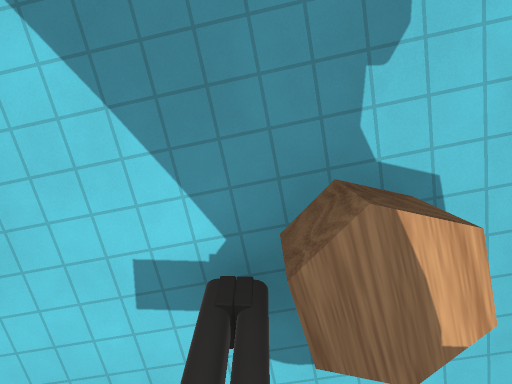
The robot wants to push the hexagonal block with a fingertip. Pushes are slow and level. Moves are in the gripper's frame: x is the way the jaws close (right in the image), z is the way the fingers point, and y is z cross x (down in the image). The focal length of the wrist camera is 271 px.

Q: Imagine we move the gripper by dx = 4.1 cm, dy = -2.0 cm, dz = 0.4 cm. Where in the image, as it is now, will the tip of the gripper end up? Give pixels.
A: (329, 258)

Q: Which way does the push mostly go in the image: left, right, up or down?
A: right

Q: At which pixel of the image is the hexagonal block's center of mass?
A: (369, 271)

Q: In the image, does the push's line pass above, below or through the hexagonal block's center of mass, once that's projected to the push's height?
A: Above it

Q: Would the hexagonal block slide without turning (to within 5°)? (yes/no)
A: no

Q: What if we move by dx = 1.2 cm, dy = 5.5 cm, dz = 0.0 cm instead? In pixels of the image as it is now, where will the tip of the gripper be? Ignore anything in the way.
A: (260, 373)

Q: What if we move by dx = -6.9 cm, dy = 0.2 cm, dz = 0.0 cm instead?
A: (90, 296)

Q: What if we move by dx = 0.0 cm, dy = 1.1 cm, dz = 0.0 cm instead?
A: (237, 314)

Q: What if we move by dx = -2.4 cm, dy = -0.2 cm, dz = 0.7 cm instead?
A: (190, 281)

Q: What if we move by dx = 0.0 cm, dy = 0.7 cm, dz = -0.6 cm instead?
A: (236, 320)

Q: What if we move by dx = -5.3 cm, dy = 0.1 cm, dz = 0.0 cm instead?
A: (123, 296)
